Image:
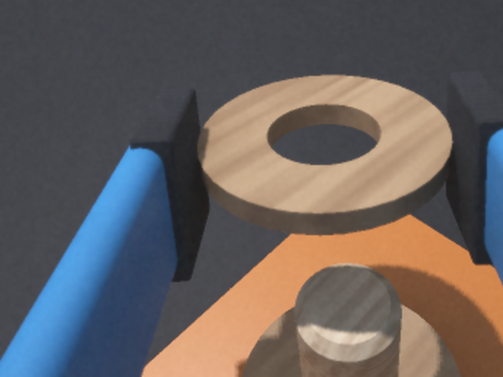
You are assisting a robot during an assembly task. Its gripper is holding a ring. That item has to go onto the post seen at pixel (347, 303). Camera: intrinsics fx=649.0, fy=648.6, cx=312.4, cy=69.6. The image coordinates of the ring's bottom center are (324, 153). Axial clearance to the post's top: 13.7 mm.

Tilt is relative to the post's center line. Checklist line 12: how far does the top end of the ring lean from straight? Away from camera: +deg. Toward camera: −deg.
13°

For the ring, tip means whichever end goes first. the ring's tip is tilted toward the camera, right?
yes

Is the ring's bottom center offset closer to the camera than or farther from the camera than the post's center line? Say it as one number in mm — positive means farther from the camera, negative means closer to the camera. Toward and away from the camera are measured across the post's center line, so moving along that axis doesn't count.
23

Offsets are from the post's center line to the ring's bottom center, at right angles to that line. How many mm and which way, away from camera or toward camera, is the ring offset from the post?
23 mm away from the camera.
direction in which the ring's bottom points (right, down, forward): [0.05, 0.89, 0.44]
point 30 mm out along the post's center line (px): (343, 190)
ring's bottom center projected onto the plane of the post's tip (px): (327, 199)
